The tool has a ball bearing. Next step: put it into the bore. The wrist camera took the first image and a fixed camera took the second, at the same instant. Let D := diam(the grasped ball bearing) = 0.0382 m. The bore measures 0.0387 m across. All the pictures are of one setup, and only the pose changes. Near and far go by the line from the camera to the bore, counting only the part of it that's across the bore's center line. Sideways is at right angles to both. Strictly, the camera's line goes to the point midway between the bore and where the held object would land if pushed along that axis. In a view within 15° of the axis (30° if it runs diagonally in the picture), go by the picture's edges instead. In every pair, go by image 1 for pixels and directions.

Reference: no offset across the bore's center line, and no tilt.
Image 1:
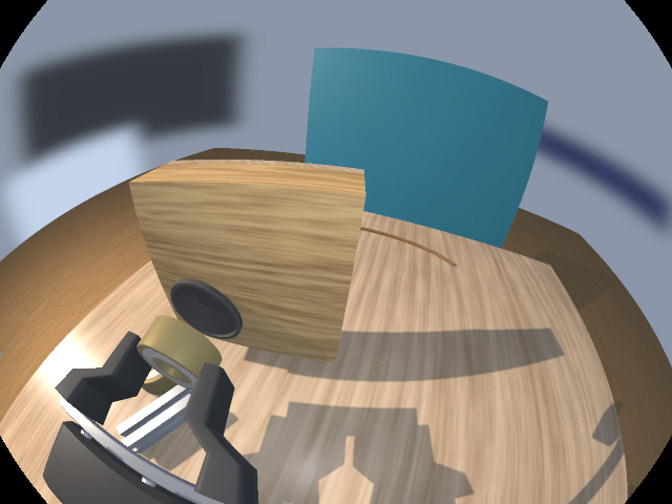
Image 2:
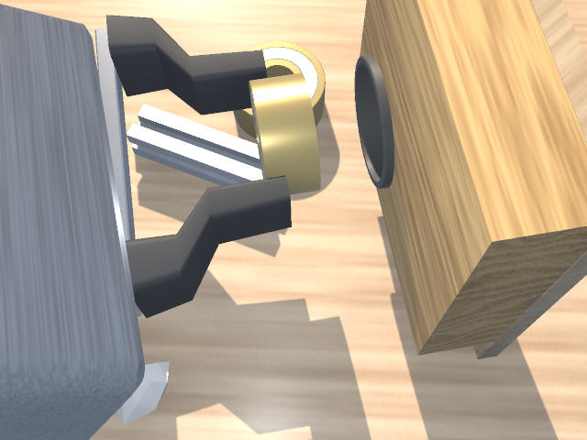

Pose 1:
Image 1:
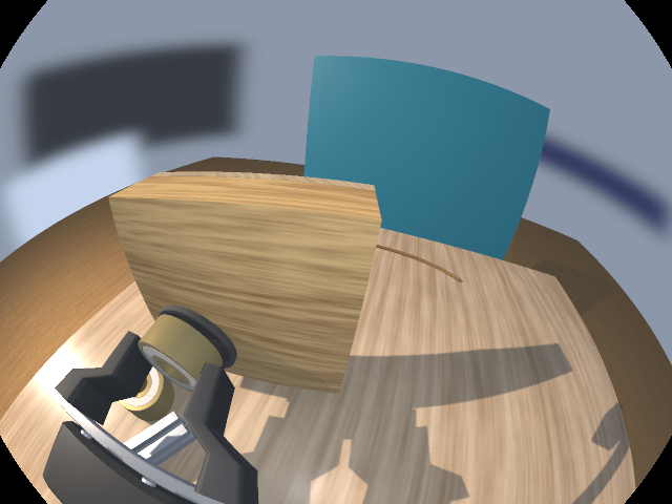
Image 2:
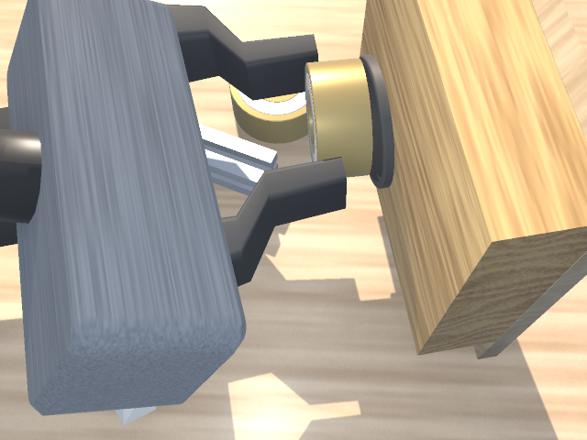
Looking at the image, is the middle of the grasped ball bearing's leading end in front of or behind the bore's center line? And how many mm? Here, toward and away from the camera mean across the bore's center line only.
2 mm behind
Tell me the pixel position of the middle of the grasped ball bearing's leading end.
(188, 343)
